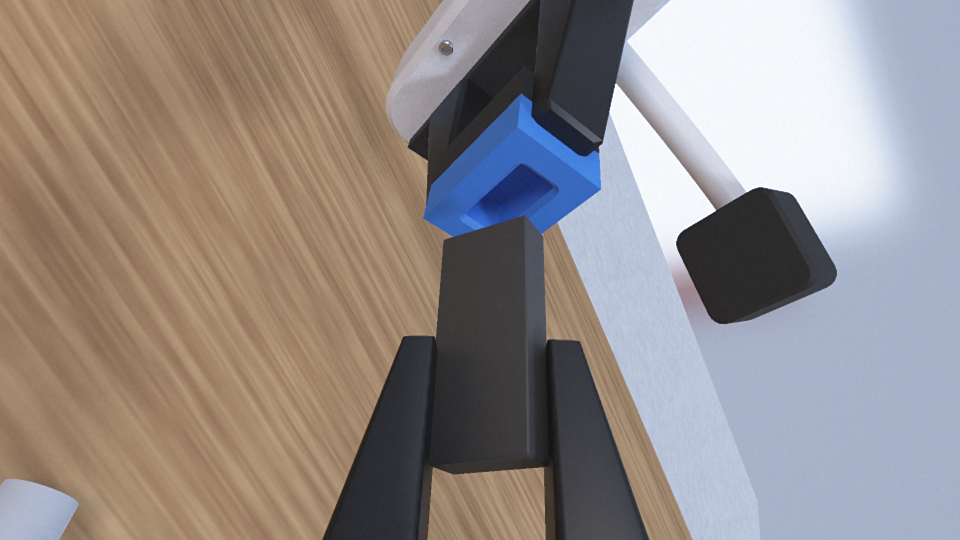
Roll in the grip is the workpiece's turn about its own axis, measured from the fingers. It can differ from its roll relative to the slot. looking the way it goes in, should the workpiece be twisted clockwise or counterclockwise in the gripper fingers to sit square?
clockwise
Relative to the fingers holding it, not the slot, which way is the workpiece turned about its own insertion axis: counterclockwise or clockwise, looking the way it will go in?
Counterclockwise
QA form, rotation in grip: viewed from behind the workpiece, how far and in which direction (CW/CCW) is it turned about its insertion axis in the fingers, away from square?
29° CCW
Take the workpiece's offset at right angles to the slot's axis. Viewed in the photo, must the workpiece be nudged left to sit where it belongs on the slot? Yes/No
No
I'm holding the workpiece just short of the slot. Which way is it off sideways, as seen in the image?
Left.
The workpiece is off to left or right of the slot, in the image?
Left
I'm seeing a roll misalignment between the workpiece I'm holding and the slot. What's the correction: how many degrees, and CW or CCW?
23° CCW
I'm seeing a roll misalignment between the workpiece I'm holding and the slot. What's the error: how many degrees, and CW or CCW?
23° CW
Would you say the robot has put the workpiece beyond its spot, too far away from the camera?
No
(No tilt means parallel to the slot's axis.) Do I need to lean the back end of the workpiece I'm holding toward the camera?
Yes.
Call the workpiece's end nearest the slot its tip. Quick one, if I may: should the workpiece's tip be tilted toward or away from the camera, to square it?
Away
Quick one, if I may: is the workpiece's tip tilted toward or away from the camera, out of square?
Toward
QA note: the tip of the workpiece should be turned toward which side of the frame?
Right
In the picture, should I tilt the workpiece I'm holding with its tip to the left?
No
